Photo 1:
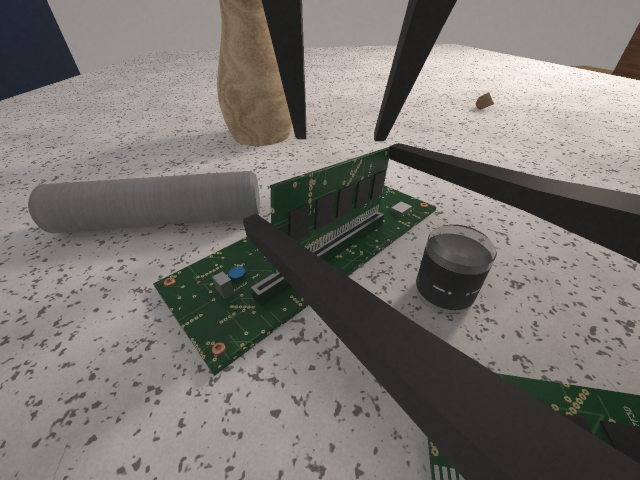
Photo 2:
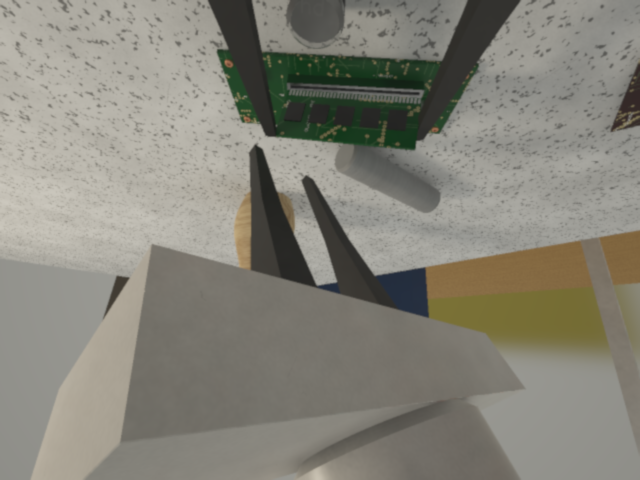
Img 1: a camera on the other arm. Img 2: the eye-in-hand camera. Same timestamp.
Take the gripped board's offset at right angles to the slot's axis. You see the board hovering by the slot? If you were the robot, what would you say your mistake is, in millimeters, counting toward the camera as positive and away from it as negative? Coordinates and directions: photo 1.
+1.4 mm
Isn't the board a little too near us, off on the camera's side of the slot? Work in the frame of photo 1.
Yes
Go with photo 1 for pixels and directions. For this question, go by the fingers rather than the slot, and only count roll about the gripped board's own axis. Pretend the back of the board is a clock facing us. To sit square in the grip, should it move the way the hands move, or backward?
It should move the way the hands move, 8°.
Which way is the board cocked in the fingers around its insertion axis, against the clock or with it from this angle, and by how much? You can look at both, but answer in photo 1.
Against the clock, 8°
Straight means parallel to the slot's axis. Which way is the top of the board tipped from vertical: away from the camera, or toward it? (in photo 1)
away
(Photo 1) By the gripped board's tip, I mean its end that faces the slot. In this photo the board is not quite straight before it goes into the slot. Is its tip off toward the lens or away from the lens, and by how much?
Toward the lens, 8°
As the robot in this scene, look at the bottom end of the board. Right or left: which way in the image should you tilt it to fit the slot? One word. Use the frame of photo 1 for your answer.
right
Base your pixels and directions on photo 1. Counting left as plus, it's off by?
-4.0 mm
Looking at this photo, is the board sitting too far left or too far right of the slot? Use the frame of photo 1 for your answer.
It's sitting too far right.
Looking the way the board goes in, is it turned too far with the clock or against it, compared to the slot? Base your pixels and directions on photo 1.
Against it
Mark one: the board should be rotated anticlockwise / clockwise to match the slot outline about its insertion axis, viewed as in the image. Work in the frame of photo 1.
clockwise
